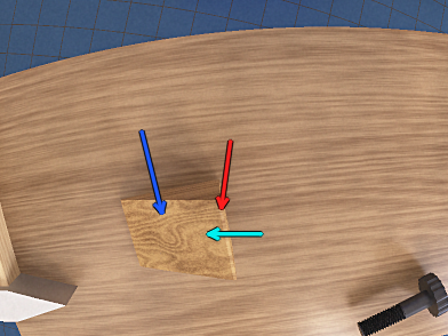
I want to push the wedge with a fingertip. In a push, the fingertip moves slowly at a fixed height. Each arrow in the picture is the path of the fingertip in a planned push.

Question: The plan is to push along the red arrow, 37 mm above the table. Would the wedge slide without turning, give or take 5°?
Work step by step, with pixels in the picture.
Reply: The push goes from (230, 141) to (221, 207).
In the picture, it goes mostly down.
The center of mass is at (190, 229). Projected to the push's height, it's at (189, 241).
The push's line passes right of the center of mass.
Pushing down, right of the center of mass, turns it clockwise.
Answer: No
